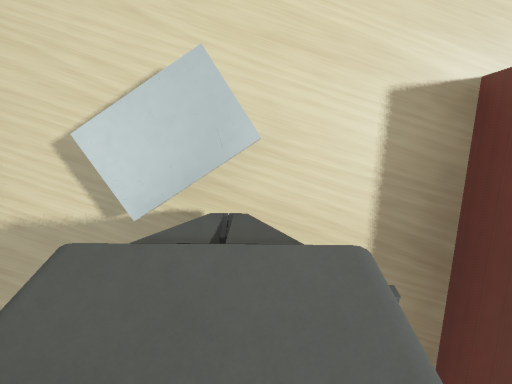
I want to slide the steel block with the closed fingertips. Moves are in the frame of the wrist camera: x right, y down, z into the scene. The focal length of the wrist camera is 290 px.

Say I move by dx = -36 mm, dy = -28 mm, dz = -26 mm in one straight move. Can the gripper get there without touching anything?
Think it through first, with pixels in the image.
Path of the gripper's tip: [229, 224] to [129, 158]
Height above the table: 24 mm to 45 mm
Nothing is in the way.
Answer: Yes.

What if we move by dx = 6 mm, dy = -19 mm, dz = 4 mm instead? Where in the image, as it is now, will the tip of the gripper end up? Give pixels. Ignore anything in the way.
[242, 183]

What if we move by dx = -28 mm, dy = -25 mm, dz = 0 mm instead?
[169, 170]

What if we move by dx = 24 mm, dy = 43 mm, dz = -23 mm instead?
[285, 339]

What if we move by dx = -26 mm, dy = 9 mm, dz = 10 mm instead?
[179, 239]
